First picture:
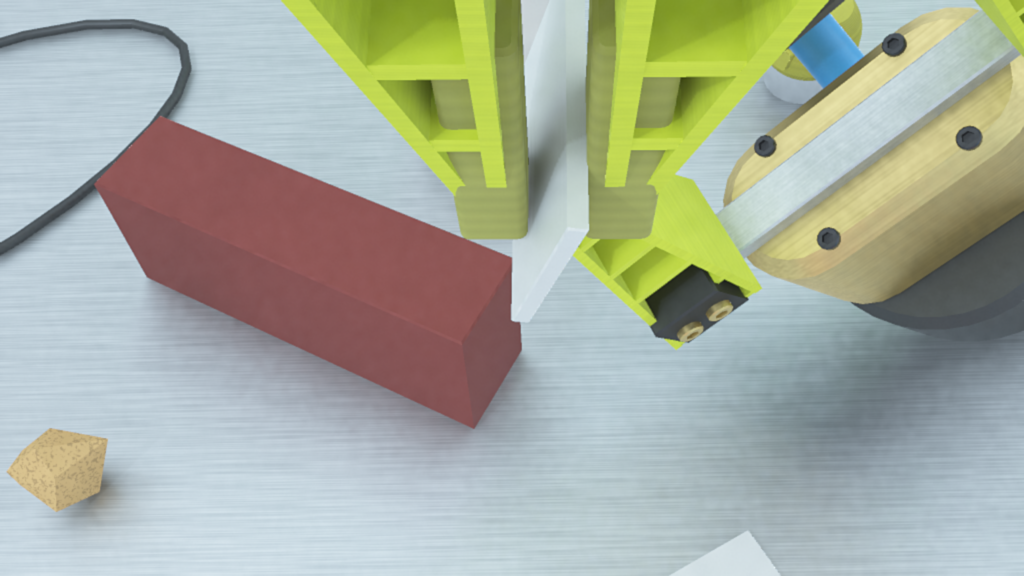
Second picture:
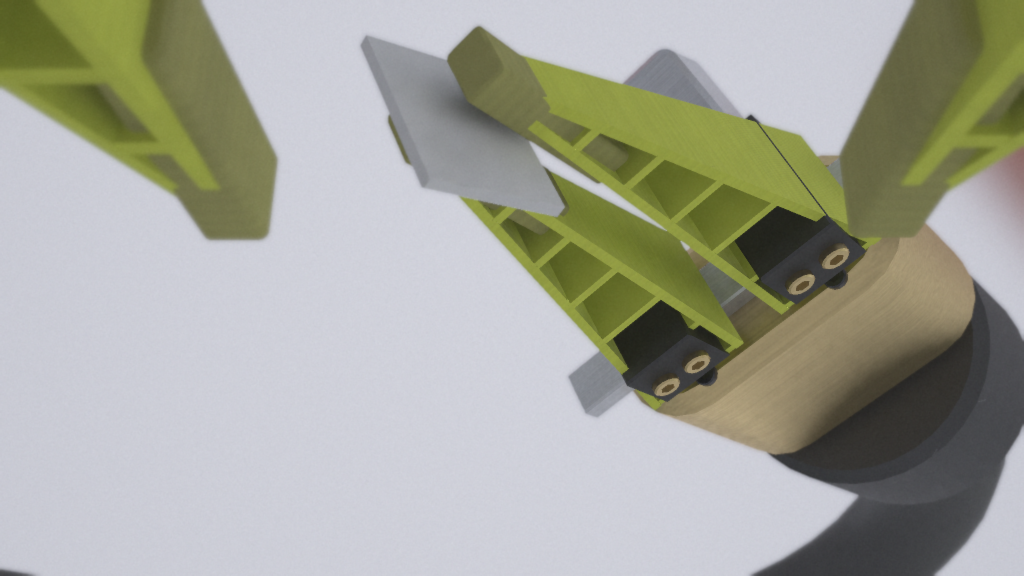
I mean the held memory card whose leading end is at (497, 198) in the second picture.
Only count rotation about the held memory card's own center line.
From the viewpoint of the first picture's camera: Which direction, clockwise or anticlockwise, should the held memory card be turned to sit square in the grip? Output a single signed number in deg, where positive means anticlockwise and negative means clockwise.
15
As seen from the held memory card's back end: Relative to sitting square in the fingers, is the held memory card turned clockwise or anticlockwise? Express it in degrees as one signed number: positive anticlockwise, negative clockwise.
-15
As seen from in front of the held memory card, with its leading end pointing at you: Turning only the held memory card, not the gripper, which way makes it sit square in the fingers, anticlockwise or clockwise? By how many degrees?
clockwise, 15°
